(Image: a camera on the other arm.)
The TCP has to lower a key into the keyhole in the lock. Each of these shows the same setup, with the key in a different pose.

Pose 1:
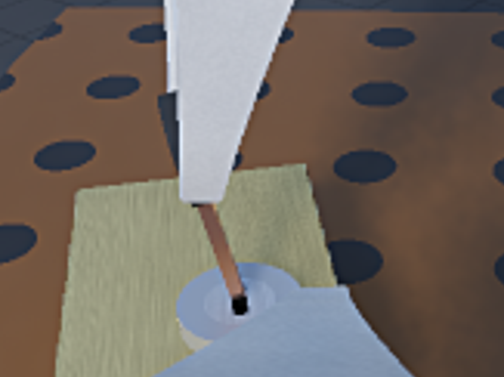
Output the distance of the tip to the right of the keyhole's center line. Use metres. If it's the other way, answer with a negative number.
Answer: 0.0000
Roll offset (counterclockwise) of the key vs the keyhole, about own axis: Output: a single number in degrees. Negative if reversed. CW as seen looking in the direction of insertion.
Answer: 3
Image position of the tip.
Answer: (238, 293)
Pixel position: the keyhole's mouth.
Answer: (239, 300)
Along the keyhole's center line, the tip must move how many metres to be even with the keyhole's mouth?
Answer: 0.0006 m

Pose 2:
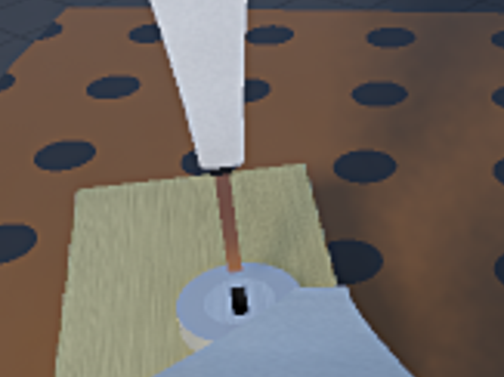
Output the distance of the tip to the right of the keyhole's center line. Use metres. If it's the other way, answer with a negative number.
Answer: 0.0000
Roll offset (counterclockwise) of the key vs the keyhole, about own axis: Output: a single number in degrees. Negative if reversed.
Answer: 0
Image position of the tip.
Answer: (235, 268)
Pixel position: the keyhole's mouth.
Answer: (239, 300)
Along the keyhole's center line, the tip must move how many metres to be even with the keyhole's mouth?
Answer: 0.0083 m

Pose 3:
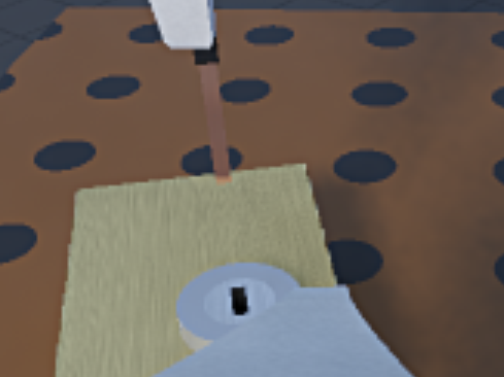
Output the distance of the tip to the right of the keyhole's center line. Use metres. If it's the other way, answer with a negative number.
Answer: 0.0002
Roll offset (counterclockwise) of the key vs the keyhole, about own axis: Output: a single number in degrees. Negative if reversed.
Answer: 0
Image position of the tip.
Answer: (223, 179)
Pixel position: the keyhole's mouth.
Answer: (239, 300)
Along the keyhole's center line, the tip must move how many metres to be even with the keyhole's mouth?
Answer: 0.0288 m

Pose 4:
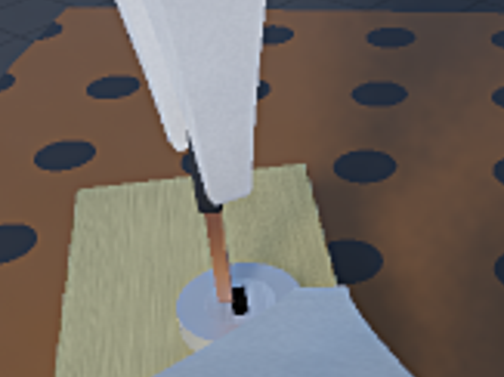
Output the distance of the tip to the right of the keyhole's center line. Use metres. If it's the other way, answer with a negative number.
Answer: -0.0025
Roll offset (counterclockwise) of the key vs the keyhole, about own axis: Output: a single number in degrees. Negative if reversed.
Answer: -3
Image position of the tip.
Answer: (226, 298)
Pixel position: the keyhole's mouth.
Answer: (239, 300)
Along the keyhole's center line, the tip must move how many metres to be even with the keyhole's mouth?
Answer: 0.0001 m

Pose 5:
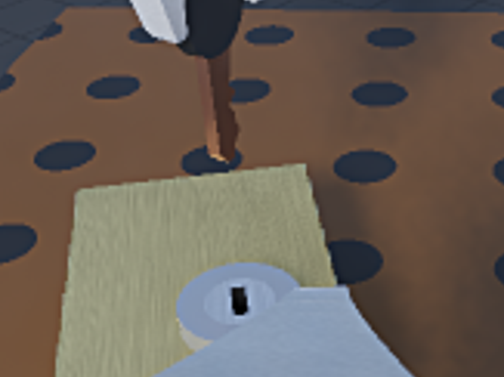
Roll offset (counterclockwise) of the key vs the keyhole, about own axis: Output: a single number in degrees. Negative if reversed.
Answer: -34
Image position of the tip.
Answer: (226, 157)
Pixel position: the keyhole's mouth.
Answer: (239, 300)
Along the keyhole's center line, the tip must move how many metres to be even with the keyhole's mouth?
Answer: 0.0197 m

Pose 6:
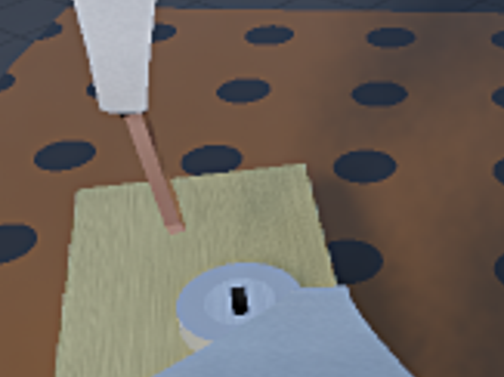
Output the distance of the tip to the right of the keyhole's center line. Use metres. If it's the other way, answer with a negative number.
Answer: -0.0095
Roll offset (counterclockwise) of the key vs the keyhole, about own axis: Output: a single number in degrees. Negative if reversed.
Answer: 0
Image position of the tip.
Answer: (178, 230)
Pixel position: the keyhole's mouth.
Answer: (239, 300)
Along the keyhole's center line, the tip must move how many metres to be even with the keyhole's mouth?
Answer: 0.0198 m

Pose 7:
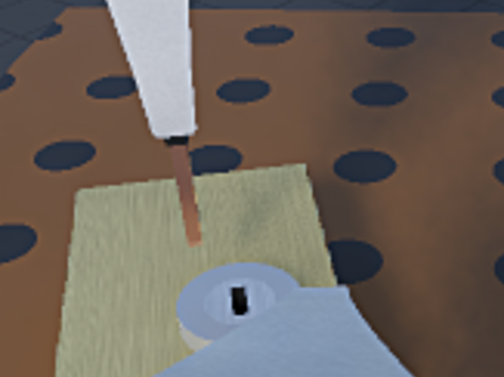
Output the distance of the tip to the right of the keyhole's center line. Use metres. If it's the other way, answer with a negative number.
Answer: -0.0069
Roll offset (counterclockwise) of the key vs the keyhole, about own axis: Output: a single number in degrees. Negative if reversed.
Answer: 0
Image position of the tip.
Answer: (196, 242)
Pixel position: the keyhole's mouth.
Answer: (239, 300)
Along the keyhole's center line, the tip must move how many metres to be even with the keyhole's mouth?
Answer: 0.0104 m

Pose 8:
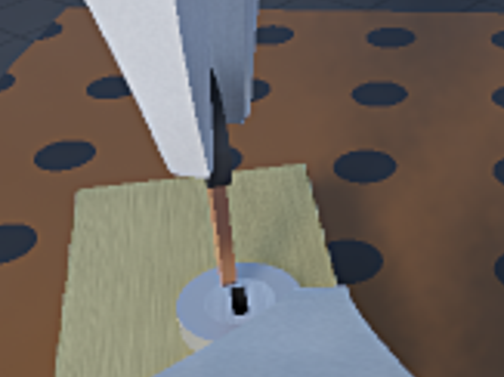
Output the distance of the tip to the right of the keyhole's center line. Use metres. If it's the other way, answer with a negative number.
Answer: -0.0018
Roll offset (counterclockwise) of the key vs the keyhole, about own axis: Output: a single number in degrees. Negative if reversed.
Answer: 7
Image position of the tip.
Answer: (227, 282)
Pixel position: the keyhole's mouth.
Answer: (239, 300)
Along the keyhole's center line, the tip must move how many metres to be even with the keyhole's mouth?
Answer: 0.0044 m
